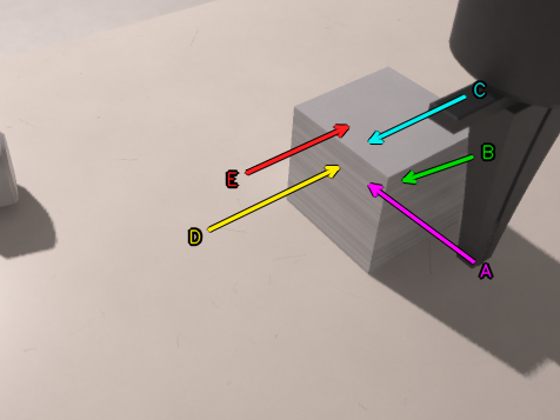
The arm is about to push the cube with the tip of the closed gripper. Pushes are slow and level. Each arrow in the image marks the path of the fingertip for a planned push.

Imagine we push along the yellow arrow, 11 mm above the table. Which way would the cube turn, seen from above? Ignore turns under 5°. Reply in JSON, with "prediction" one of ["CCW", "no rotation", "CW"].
{"prediction": "CW"}

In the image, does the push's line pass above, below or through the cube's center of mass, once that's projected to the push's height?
Above it

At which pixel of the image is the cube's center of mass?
(378, 166)

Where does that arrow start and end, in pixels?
From (209, 229) to (337, 168)
